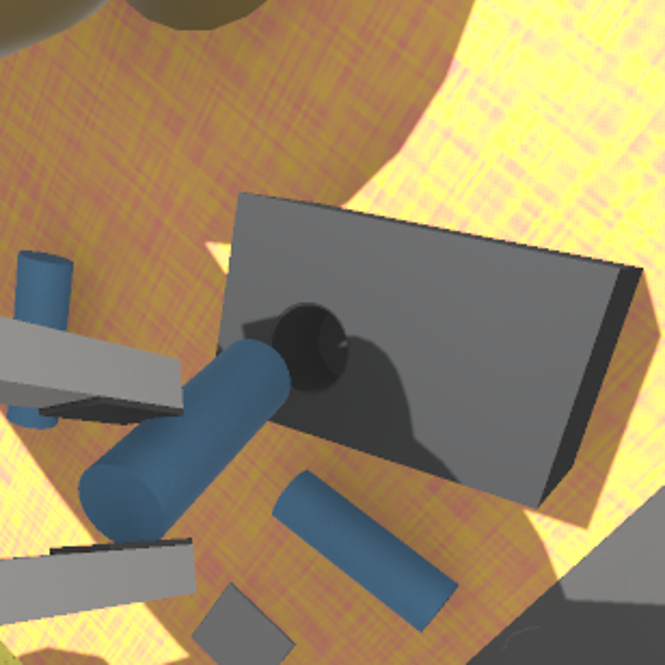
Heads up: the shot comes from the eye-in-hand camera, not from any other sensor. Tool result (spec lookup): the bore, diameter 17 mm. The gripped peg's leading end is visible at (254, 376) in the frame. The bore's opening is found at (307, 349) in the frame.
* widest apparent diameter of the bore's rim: 88 px
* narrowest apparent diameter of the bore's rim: 75 px
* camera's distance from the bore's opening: 16.3 cm
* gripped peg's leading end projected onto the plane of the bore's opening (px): (282, 370)

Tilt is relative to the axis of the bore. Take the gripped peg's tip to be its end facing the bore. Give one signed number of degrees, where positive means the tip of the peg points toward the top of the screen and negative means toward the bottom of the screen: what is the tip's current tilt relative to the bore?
17.5

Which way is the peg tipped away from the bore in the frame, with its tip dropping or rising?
rising

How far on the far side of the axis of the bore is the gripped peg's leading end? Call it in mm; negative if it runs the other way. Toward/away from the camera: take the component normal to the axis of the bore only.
6.4

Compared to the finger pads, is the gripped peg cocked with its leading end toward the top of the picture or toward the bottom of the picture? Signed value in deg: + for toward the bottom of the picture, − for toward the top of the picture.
-31.4
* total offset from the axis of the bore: 7.0 mm
